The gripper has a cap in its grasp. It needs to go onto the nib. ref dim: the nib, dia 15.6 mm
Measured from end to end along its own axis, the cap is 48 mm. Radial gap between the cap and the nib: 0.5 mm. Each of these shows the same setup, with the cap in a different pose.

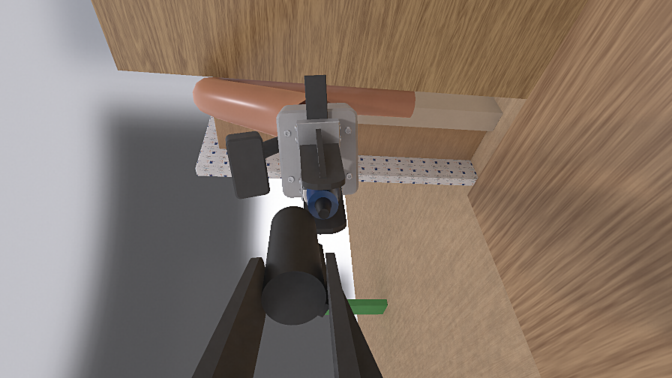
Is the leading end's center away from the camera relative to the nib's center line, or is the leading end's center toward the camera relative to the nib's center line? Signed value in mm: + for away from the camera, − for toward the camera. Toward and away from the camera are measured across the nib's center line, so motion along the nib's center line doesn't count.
3.5

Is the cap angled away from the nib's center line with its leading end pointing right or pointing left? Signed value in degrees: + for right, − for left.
-3
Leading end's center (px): (293, 226)
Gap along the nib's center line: 4.5 mm

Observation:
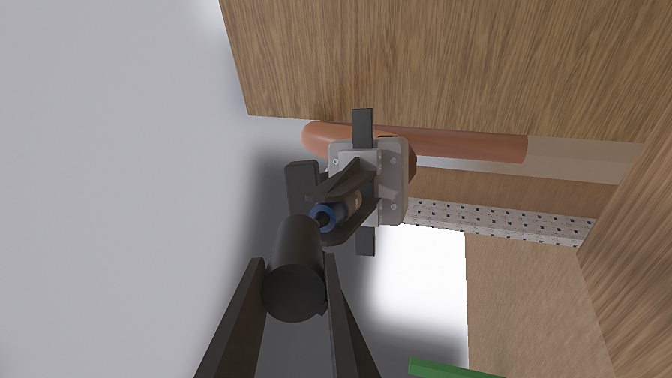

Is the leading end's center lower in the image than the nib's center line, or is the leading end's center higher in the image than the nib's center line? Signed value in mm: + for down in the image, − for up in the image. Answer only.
0.4

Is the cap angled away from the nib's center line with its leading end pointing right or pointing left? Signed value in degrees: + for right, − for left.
-20
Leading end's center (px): (299, 235)
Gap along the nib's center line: 14.7 mm

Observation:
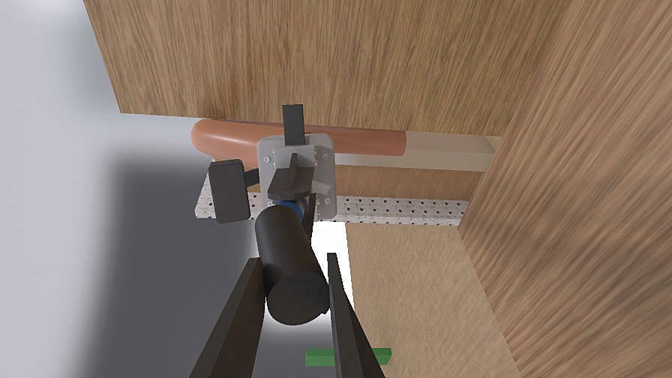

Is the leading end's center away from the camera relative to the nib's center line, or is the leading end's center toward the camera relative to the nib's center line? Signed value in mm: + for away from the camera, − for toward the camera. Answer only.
-1.6

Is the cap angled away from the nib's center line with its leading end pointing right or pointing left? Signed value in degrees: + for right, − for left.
-15
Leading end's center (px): (277, 225)
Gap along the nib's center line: 10.7 mm

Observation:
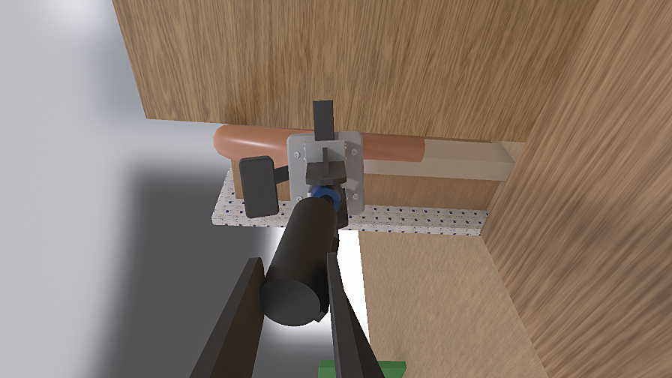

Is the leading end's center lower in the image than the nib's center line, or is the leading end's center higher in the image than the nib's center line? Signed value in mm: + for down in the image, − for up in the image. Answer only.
0.6

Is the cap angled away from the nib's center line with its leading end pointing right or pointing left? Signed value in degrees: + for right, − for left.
8
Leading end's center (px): (314, 216)

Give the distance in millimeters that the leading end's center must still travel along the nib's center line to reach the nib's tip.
Hard to tell from nearly end-on: probably 5 to 21 mm. A side view would settle it.

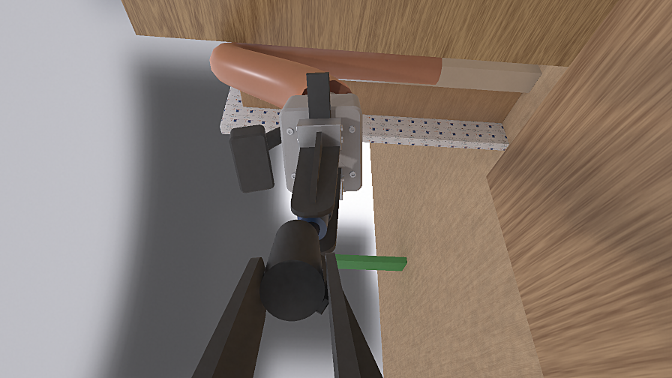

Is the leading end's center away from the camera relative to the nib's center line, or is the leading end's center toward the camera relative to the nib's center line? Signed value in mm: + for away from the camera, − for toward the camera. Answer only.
-1.8

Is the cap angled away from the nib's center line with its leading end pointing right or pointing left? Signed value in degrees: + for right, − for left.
-2
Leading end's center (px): (297, 240)
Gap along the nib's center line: 3.0 mm

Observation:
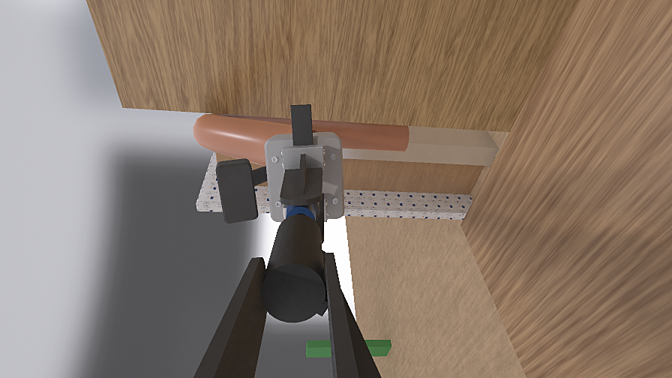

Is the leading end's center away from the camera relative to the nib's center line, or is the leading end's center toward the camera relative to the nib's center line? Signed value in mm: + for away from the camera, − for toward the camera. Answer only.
0.0

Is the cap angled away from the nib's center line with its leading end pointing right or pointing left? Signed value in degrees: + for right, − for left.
0
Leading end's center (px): (299, 235)
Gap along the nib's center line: 8.7 mm

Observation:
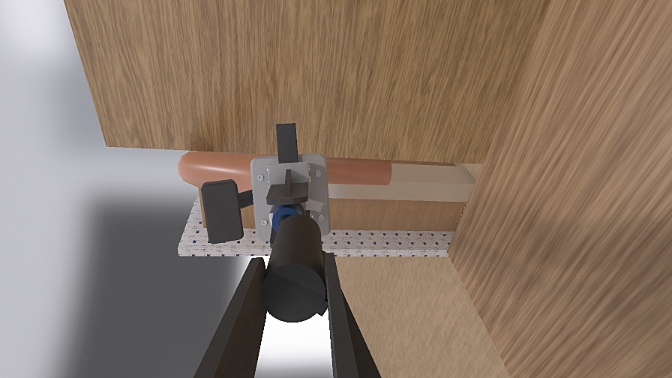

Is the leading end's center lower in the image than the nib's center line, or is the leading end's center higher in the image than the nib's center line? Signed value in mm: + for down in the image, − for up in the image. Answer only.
1.8

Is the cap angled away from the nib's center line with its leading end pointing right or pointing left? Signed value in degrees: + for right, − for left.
3
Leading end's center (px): (299, 235)

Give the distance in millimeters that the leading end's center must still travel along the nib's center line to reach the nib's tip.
Hard to tell from nearly end-on: probably 1 to 17 mm. A side view would settle it.

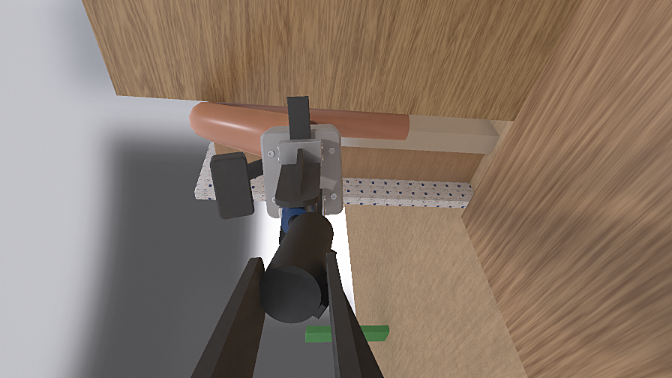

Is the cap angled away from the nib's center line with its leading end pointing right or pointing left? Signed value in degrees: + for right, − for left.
8
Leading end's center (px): (311, 232)
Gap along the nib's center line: 1.4 mm
